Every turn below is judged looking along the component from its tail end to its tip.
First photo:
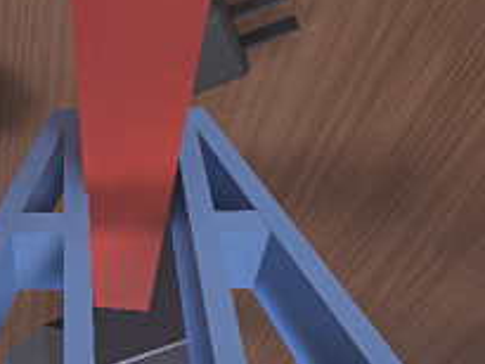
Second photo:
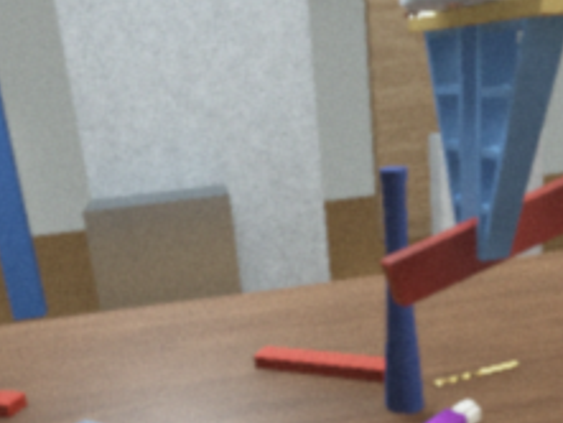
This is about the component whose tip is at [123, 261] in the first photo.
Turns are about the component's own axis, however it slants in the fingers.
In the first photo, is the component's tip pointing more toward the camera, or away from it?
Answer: Away

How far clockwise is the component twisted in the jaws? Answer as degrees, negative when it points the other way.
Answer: +6

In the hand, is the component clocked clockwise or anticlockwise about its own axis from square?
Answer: Clockwise
